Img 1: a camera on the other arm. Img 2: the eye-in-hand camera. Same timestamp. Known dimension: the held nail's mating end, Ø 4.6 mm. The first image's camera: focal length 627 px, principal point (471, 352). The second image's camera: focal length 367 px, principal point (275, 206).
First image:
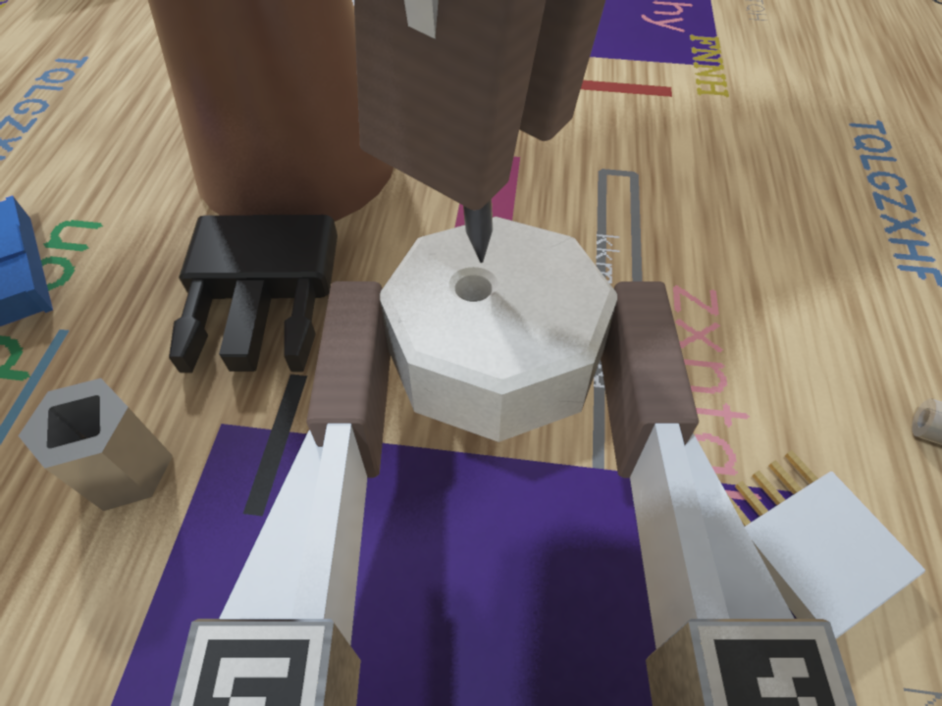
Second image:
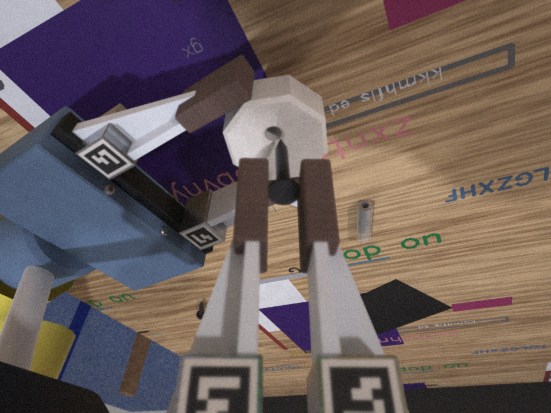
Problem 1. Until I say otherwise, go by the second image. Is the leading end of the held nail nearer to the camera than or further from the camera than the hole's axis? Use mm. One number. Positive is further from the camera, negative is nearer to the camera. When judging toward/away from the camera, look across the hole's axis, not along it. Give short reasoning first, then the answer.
The second image: tip at (280, 139), hole at (273, 135)
The first image: tip at (481, 261), hole at (473, 284)
Let g be the gap along the axis, d the offset away from the second image's camera, and s the offset to the right in the second image
s ≈ 2.9 mm
In the second image it looks 1.6 mm out along the axis: 0.59 g + 0.81 d - 0.01 s = 1.6
In the first image it looks 3.9 mm out along the axis: 0.7 g - 0.37 d + 0.61 s = 3.9
Solving: g = 3.0 mm, d = -0.1 mm
=> -0.1
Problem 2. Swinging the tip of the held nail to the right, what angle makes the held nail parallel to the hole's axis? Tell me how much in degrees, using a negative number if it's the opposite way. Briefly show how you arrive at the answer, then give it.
Tip at (280, 139)
30 mm back along its center line: (283, 190)
If it were straight, that would be at (282, 197)
The difference has a component of 1.7 px to the right
At about 3.19 px/mm, that's 1.7 / 3.19 = 0.5 mm
Its tail end leans asin(0.5 / 30) = 1° that way, so its tip points to the left
=> +1
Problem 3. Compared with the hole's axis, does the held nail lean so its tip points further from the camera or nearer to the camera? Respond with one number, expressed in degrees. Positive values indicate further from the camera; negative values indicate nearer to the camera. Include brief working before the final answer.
Tip at (280, 139)
30 mm back along its center line: (283, 190)
If it were straight, that would be at (282, 197)
The difference has a component of 6.1 px nearer to the camera
At about 2.26 px/mm, that's 6.1 / 2.26 = 2.7 mm
Its tail end leans asin(2.7 / 30) = 5° that way, so its tip points further from the camera
=> +5
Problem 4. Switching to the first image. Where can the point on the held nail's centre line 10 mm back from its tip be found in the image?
(478, 213)
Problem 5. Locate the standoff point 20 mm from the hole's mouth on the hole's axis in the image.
(473, 189)
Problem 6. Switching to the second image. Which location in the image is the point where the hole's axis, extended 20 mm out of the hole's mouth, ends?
(273, 170)
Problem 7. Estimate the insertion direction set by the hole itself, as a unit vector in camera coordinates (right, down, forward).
[0.00, -0.73, 0.68]
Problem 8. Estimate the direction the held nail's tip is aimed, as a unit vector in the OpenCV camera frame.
[-0.02, -0.66, 0.75]
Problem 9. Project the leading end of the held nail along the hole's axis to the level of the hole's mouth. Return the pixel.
(280, 135)
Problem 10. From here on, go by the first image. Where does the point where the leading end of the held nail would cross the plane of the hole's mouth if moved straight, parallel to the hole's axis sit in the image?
(481, 274)
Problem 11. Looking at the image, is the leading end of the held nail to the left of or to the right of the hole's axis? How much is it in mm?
right, 1.3 mm
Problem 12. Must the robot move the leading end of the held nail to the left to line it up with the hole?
yes
